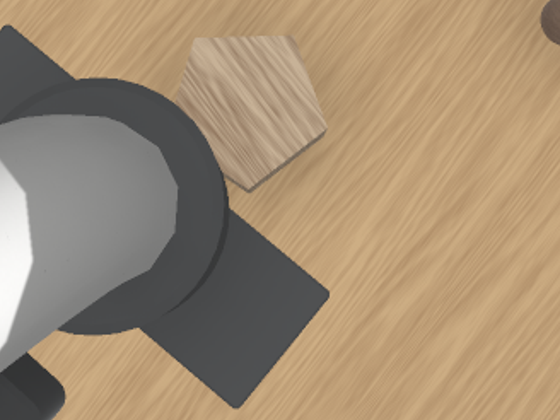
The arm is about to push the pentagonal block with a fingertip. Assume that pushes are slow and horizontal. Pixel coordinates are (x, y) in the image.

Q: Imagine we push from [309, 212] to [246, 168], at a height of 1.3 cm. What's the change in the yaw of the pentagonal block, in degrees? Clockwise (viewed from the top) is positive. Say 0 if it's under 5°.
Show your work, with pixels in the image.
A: In the image, it goes mostly left.
The center of mass is at [246, 109].
The push's line passes below the center of mass.
Pushing left, below the center of mass, turns it clockwise.
Answer: 30
